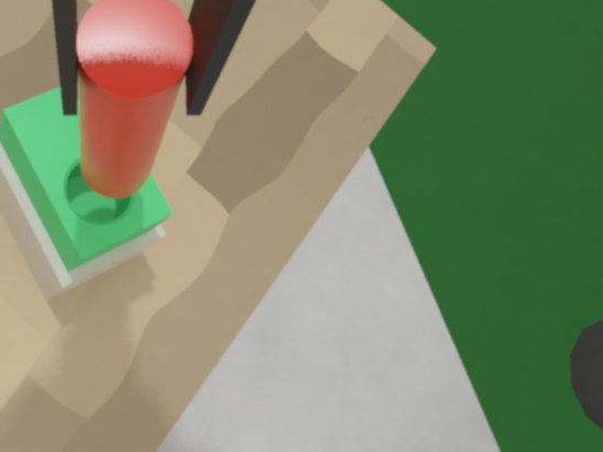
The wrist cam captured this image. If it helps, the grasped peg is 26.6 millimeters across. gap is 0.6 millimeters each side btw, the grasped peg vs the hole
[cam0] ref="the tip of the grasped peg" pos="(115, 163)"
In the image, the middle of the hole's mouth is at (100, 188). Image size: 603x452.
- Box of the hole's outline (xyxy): [67, 156, 132, 221]
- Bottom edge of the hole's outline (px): (100, 221)
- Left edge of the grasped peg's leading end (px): (80, 163)
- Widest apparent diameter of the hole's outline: 67 px
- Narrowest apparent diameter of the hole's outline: 62 px
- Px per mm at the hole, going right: 2.4
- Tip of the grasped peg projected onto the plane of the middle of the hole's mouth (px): (98, 184)
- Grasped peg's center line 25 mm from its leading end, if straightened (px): (134, 140)

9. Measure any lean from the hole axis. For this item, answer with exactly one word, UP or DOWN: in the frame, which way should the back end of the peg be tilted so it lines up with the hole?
UP

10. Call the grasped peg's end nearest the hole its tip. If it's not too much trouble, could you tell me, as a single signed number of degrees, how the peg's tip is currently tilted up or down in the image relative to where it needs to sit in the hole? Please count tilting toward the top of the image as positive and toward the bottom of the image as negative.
+4°

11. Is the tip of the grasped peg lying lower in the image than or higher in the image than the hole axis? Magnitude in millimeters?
1.6 mm higher

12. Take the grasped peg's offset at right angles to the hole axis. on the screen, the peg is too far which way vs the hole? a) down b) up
b

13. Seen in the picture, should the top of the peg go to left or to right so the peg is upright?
right

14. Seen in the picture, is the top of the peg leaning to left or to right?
left
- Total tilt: 13°
